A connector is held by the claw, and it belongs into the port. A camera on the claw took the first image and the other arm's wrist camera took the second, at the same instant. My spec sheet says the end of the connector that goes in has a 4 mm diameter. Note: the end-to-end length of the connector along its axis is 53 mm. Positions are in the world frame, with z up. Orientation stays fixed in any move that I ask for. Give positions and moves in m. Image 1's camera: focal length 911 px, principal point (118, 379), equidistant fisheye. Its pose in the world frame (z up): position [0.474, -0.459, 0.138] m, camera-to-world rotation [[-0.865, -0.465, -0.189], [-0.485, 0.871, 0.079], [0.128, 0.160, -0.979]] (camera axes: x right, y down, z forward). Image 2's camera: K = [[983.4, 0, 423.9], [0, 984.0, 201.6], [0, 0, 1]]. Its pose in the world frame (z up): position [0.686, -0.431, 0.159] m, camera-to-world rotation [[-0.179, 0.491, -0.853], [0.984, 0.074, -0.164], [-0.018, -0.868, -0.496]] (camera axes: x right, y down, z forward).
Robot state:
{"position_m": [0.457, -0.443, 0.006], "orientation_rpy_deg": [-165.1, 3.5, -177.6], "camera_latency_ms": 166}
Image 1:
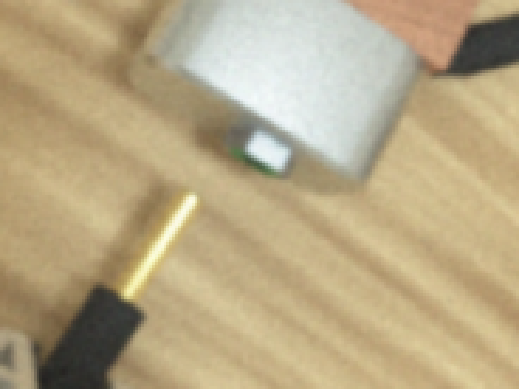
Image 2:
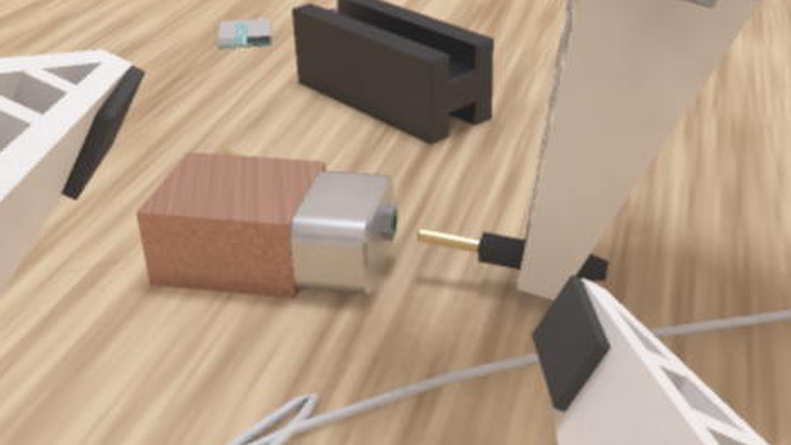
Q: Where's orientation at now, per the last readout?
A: [-165.1, 3.5, -177.6]
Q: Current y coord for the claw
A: -0.443 m
